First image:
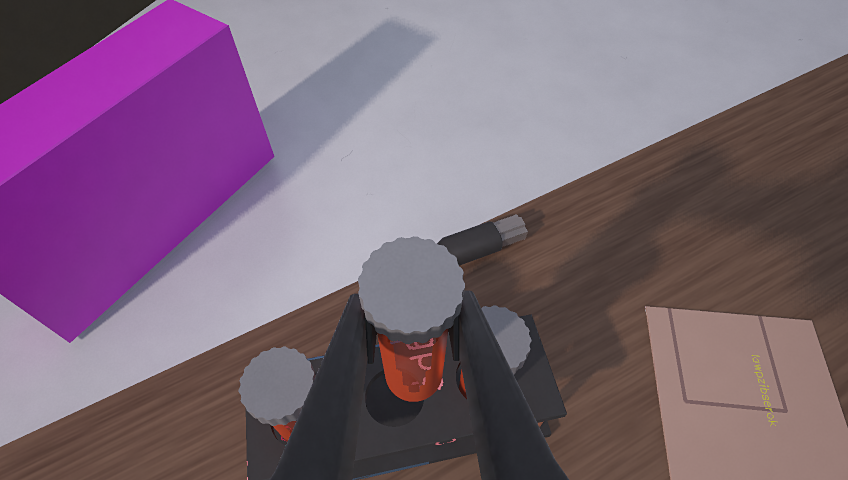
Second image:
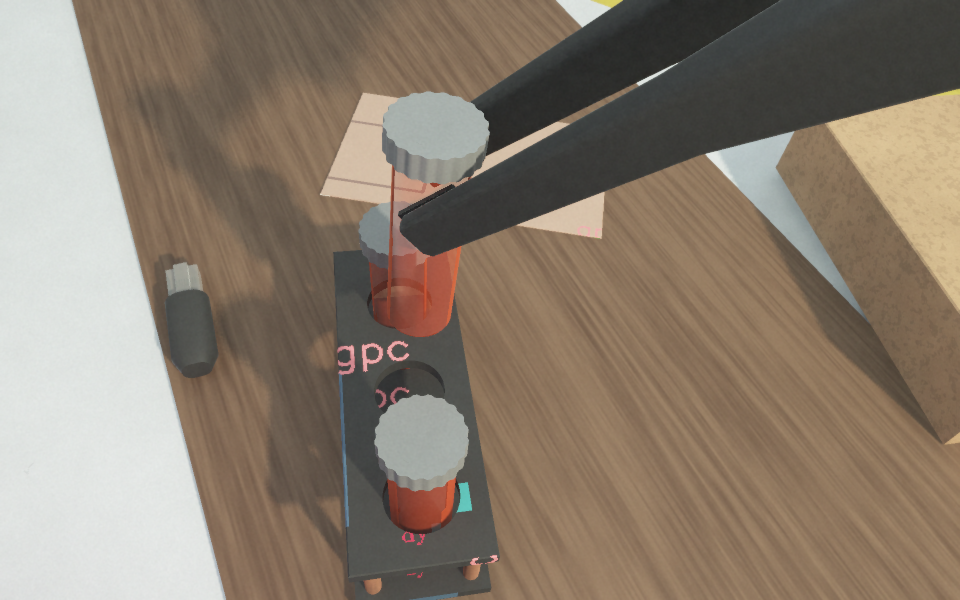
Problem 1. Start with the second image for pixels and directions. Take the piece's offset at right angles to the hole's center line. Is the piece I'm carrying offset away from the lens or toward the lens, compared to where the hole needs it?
It's offset away from the lens.
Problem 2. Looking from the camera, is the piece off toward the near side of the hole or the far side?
Far side
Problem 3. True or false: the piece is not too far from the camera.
False
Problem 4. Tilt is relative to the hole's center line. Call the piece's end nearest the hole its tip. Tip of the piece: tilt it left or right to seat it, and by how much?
Right by 3°
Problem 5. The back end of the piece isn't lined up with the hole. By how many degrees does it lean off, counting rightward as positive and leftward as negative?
+3°
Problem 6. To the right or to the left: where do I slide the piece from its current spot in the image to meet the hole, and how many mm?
To the left, 3.0 mm
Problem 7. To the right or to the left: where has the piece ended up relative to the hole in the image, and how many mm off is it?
To the right, 3.0 mm
